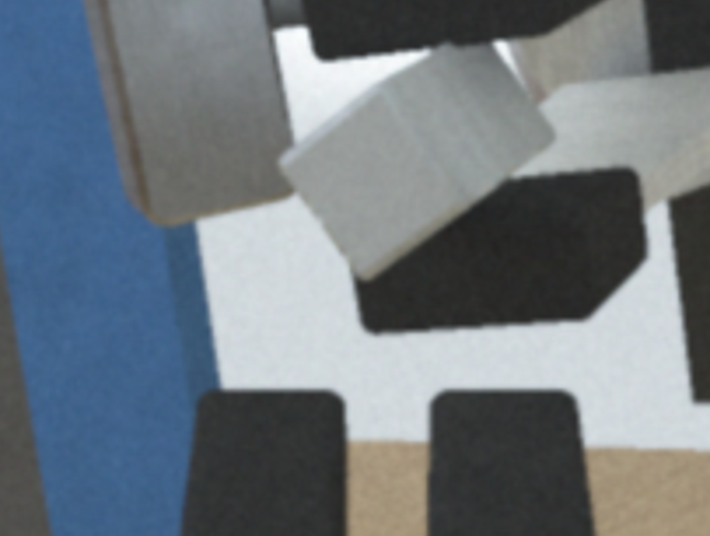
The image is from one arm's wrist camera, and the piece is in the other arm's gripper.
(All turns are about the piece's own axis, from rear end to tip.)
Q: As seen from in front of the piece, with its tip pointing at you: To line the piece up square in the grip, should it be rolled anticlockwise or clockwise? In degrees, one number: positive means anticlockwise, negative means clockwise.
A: -28

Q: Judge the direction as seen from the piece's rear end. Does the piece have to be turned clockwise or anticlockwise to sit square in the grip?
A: Anticlockwise
